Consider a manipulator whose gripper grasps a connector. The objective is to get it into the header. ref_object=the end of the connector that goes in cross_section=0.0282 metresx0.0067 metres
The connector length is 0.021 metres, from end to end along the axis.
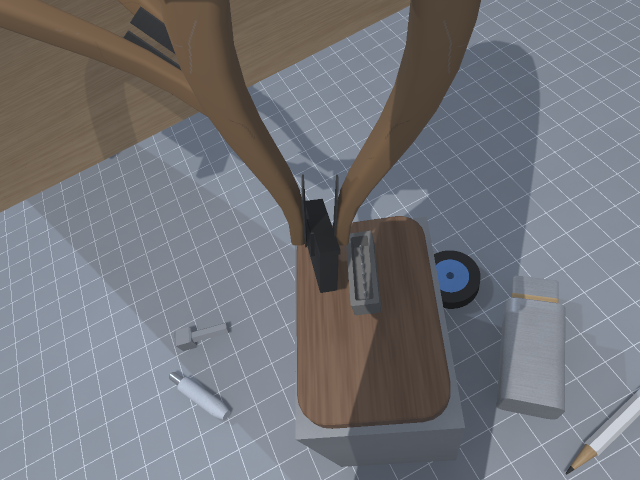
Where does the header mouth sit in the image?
(361, 266)
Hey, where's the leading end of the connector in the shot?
(321, 265)
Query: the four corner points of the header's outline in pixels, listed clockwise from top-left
(350, 237), (367, 235), (373, 298), (355, 300)
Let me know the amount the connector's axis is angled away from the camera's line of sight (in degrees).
45°
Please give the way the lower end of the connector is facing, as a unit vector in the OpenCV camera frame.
[0.00, 0.74, 0.67]
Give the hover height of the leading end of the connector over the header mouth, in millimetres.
5.5 mm
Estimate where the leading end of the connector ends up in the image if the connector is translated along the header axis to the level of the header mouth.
(324, 272)
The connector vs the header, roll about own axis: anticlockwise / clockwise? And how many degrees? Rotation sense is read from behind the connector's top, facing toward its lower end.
Anticlockwise, 12°
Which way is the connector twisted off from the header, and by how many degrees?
Counterclockwise, 12°
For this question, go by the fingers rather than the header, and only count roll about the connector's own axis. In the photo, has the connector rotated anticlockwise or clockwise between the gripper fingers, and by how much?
It has rotated 12° anticlockwise between the fingers.
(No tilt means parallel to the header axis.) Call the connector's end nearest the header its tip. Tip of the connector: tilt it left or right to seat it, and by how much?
Right by 16°
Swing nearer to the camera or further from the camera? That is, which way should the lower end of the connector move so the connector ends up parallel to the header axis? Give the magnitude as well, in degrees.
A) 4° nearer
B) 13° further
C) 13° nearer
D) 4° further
B
